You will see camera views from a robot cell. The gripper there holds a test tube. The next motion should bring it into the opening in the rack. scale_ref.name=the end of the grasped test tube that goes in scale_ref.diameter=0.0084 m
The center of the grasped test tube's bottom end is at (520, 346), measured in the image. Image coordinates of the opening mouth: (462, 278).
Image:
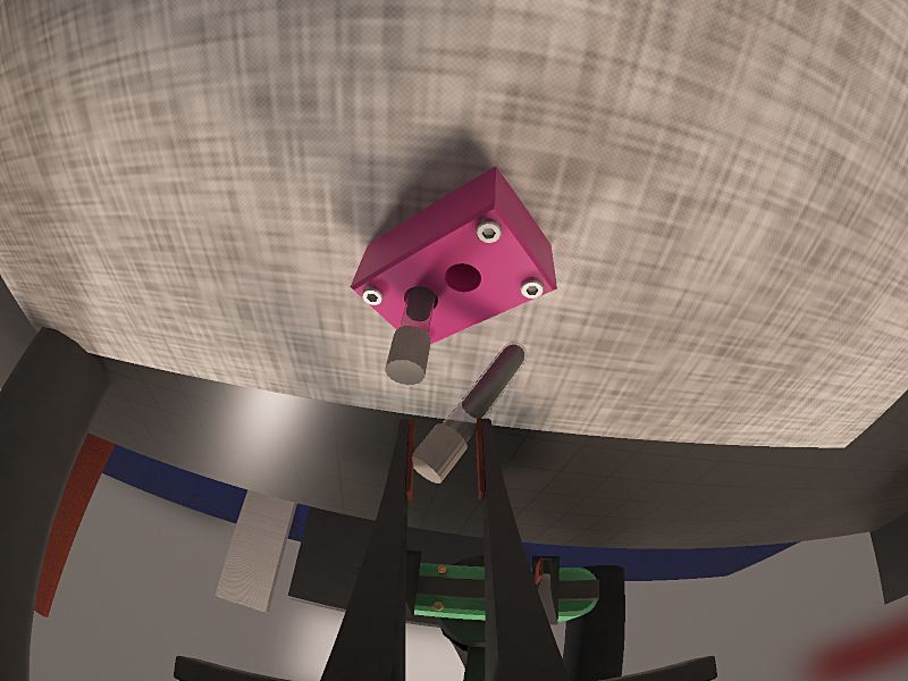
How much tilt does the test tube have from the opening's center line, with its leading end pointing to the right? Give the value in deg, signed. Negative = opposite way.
29
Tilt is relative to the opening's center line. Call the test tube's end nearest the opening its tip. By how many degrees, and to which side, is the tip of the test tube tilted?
29° to the right
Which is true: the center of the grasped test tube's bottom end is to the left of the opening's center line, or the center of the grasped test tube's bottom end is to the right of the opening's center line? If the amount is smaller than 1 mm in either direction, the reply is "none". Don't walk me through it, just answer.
right
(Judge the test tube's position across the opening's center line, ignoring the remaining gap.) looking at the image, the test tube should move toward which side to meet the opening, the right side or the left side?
the left side
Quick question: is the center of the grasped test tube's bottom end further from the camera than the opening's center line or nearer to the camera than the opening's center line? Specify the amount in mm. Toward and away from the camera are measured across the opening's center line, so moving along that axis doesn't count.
23.6 mm further
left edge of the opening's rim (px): (444, 277)
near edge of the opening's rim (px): (462, 263)
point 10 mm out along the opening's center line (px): (460, 301)
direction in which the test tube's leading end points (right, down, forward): [0.57, -0.62, 0.54]
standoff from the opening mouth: 3.9 mm
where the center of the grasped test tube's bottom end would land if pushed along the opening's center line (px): (520, 337)
